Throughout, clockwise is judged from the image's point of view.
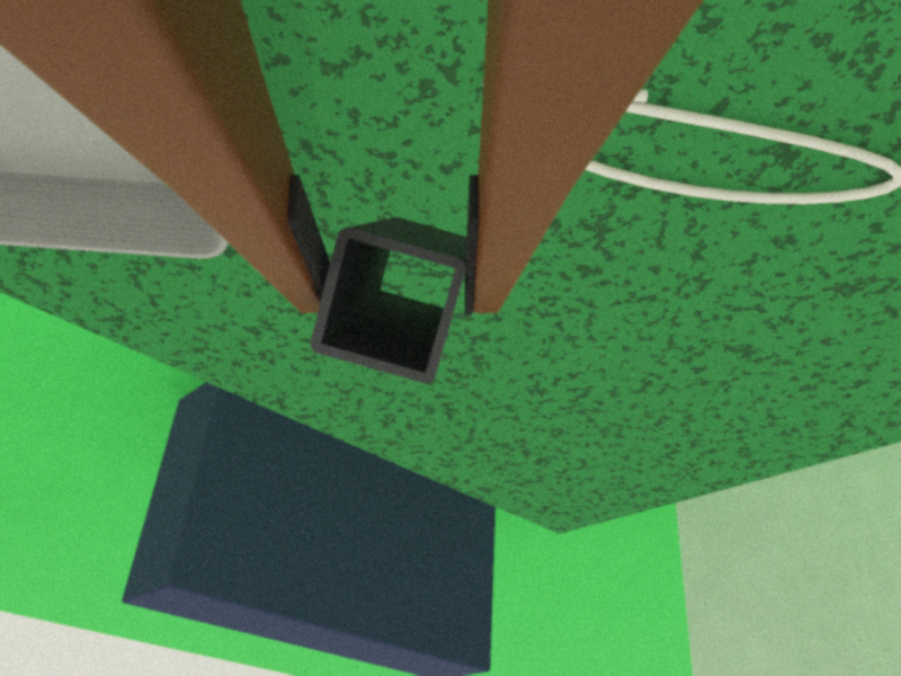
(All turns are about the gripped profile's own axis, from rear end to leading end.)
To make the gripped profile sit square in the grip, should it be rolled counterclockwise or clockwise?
counterclockwise
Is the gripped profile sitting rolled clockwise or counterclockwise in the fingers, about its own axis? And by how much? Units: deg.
16° clockwise
